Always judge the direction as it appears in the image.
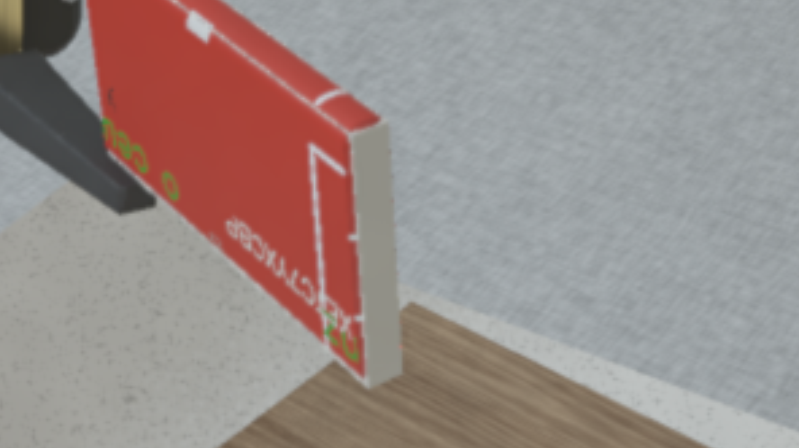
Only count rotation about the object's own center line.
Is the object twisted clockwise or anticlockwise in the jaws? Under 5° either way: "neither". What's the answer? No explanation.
Anticlockwise

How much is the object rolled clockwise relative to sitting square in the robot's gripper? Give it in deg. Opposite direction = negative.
-10
